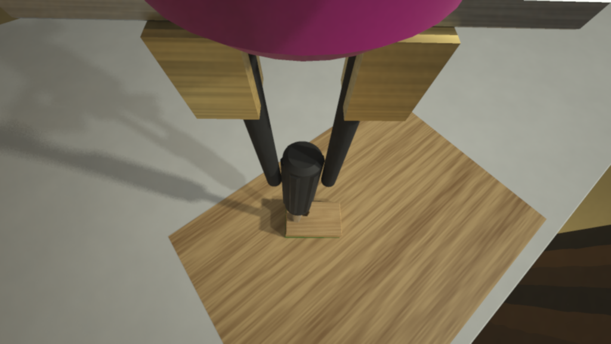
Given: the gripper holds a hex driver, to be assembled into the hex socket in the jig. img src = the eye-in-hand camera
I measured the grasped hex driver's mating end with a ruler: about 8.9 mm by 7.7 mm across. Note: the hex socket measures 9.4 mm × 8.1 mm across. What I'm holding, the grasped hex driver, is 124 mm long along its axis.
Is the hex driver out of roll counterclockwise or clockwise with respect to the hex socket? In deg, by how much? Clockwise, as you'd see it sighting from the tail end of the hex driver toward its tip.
Can't tell exactly from this view: somewhere between 23 degrees clockwise and 6 degrees counterclockwise. A closer look or another angle would help.
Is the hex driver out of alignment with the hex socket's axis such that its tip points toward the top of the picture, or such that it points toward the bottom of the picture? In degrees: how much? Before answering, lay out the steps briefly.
Tip at (296, 218)
50 mm back along its center line: (298, 202)
If it were straight, that would be at (300, 204)
The difference has a component of 1.9 px toward the top of the picture
At about 1.17 px/mm, that's 1.9 / 1.17 = 1.6 mm
Its tail end leans asin(1.6 / 50) = 2° that way, so its tip points toward the bottom of the picture
=> 2 degrees down
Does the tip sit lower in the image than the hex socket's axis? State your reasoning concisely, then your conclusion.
Tip at (296, 218), hex socket at (304, 212)
Gap along the axis ≈ 2.4 mm
Pushed straight in, it lands at (296, 219)
Its miss has a component of 7.4 px toward the bottom of the picture
Scale that way ≈ 0.95 px/mm
Offset = 7.4 / 0.95 = 7.8 mm
=> yes
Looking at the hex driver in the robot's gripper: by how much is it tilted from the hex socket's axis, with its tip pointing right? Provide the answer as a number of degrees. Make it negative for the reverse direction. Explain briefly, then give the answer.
Tip at (296, 218)
50 mm back along its center line: (298, 202)
If it were straight, that would be at (300, 204)
The difference has a component of 2.3 px left
At about 1.21 px/mm, that's 2.3 / 1.21 = 1.9 mm
Its tail end leans asin(1.9 / 50) = 2° that way, so its tip points right
=> 2
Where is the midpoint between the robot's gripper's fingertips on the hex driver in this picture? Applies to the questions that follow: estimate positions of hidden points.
(301, 180)
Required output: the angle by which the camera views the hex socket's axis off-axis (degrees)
16
